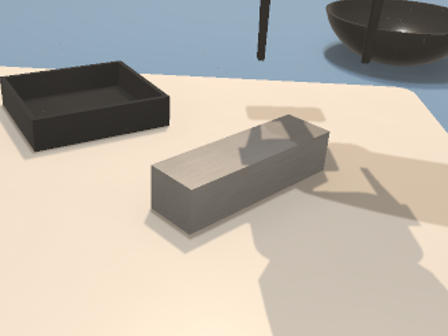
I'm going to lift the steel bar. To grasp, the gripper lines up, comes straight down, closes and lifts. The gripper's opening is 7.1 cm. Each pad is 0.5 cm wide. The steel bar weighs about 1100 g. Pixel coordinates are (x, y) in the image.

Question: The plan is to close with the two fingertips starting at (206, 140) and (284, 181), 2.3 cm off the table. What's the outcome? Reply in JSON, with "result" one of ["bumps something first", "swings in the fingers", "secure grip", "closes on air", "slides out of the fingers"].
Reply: {"result": "secure grip"}
